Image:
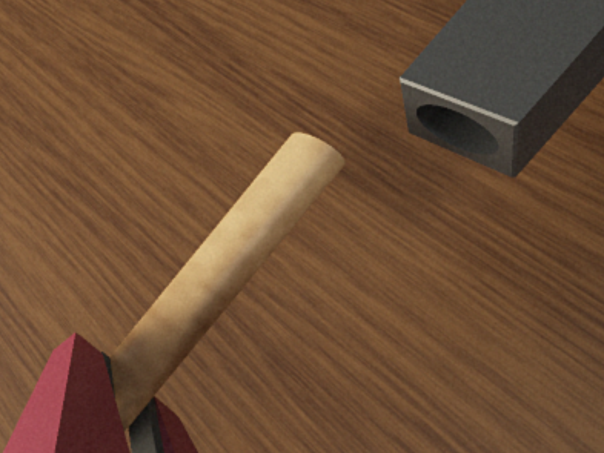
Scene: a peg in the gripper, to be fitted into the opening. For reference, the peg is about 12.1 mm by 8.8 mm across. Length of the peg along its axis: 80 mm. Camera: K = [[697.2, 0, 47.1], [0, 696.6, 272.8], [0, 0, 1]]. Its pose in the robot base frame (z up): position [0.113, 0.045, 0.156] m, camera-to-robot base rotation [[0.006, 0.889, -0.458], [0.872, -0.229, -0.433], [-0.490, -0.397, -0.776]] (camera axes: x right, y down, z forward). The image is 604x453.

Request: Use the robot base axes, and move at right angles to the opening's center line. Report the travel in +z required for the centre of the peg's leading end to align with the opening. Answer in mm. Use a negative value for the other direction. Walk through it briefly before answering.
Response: Move right ≈ 14.2 mm, along [0.68, 0.59, -0.43]
Move away from the camera ≈ -4.2 mm, along [-0.33, -0.28, -0.90]
z: 14.2 × -0.43 + -4.2 × -0.9 = -2.3 mm
=> -2.3
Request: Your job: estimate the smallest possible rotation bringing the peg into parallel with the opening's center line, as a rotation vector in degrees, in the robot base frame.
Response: [-2, -2, 0]
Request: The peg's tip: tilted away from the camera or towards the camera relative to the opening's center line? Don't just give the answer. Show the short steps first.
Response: If it were straight, the peg would be seen about 71° from end-on
It's seen about 73° from end-on
Its tail end leans 73 - 71 = 2° away from the camera, so its tip points towards the camera
=> towards
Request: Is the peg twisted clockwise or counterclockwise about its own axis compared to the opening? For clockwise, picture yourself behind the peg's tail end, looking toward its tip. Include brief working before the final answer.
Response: Across its tip, its midline runs from x=301, y=133 to x=333, y=166
Matched to the opening, that would run from x=311, y=136 to x=323, y=162
So it's rolled about 30° counterclockwise
=> counterclockwise
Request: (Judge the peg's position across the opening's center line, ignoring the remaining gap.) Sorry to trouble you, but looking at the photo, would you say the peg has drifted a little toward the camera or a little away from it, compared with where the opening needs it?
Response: away
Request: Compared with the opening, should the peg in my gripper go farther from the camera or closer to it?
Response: It should go closer to the camera.
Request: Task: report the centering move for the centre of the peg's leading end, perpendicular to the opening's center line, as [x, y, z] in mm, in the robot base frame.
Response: [11.0, 9.6, -2.4]
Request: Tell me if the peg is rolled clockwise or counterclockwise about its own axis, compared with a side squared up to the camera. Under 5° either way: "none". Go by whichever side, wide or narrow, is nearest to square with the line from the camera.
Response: clockwise
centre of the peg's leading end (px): x=317, y=149
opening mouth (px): x=455, y=129
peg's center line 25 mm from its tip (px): x=220, y=267
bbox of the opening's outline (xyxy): [416, 104, 498, 154]
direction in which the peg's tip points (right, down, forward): [0.62, -0.78, -0.07]
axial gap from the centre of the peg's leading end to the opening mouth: 13.6 mm
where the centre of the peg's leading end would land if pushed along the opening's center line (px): x=371, y=87
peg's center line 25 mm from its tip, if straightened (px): x=218, y=264
